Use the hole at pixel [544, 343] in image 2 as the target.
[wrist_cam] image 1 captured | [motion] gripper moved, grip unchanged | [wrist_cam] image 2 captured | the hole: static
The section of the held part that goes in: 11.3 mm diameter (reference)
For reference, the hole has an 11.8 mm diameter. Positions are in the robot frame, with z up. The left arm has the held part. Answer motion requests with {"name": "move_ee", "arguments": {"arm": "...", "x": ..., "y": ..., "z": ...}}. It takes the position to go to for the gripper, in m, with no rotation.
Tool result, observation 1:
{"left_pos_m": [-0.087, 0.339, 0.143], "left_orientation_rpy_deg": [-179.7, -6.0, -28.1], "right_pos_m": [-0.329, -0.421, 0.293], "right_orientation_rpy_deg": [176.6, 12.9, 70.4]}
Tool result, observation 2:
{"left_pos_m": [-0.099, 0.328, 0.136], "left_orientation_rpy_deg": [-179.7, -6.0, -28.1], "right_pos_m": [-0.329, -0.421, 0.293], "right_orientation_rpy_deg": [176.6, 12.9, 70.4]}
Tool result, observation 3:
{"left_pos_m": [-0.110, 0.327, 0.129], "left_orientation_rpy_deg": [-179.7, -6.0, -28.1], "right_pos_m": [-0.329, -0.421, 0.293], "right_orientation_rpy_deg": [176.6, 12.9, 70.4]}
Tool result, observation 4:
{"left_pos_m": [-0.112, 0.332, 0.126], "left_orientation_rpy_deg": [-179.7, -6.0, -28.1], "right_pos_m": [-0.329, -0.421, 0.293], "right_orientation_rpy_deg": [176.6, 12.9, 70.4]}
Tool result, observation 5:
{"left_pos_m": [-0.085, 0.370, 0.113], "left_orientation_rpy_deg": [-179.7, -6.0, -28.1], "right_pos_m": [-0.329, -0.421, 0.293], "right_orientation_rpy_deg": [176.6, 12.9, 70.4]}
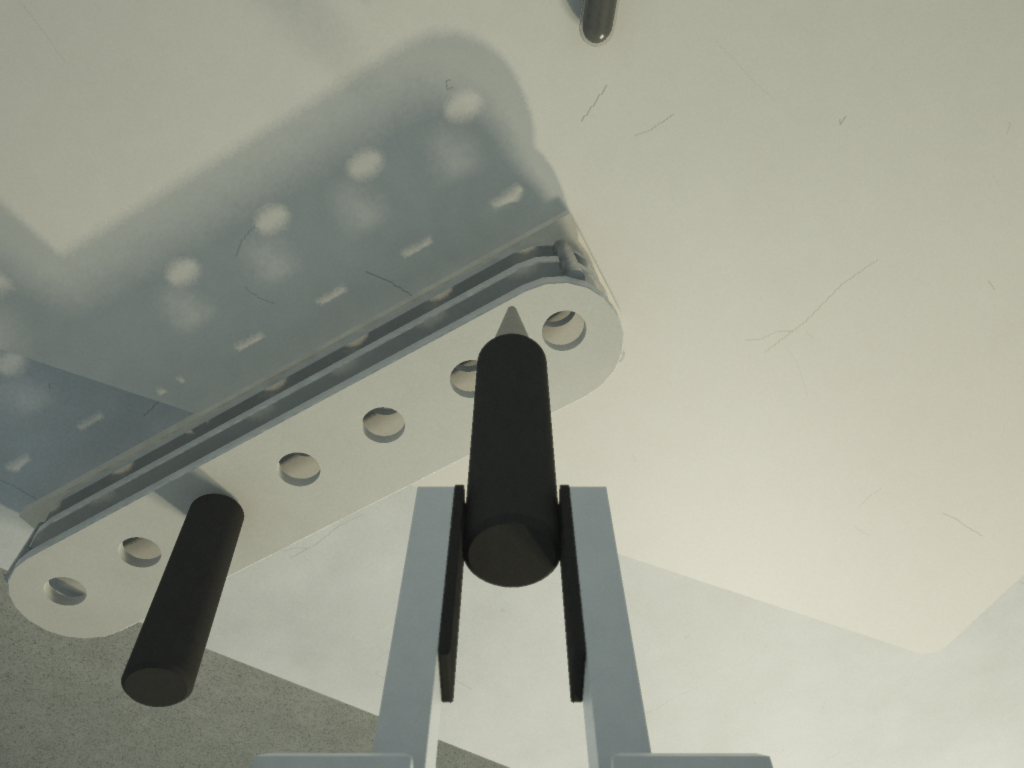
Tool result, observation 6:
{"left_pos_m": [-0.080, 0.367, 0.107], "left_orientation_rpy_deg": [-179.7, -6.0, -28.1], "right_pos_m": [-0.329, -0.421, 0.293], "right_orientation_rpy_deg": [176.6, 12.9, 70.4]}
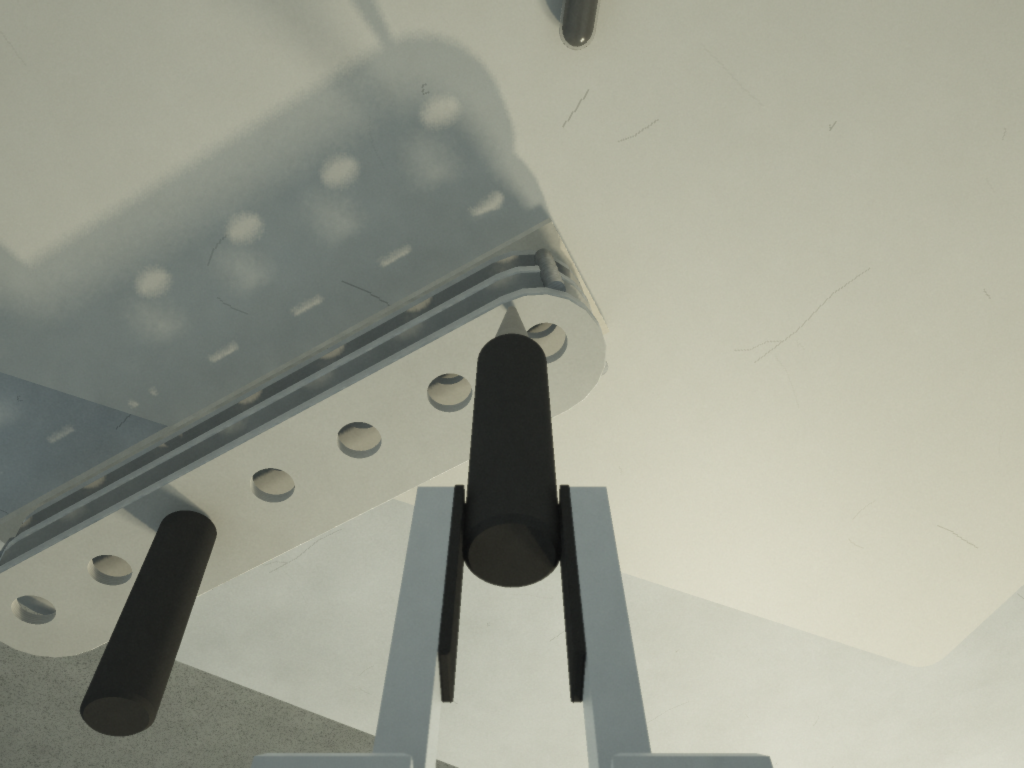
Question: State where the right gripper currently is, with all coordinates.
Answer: [-0.329, -0.421, 0.293]

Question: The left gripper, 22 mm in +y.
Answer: {"name": "move_ee", "arguments": {"arm": "left", "x": -0.080, "y": 0.389, "z": 0.107}}
